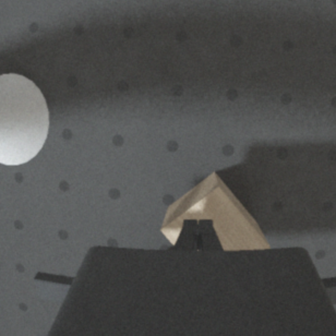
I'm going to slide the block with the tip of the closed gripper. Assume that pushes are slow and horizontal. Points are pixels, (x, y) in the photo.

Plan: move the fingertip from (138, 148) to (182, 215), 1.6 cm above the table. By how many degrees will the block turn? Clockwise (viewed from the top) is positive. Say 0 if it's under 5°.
-31

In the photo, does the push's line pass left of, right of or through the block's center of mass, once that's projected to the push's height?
Left of it

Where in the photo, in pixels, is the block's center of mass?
(214, 226)
